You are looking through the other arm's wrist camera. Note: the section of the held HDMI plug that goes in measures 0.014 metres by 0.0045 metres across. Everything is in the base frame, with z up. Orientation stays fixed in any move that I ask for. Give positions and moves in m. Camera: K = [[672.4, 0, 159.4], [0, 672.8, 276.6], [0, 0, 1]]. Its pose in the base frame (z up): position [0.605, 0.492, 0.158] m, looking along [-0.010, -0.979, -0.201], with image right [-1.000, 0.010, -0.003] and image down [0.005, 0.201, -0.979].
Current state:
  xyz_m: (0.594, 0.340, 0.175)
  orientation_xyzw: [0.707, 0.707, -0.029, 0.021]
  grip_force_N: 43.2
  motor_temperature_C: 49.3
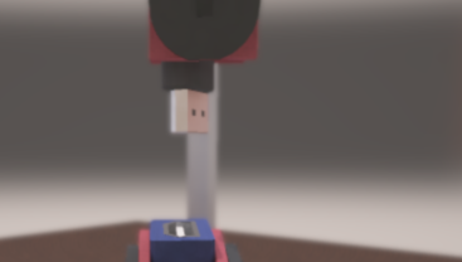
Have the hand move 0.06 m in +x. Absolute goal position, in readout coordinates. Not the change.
(0.654, 0.340, 0.175)
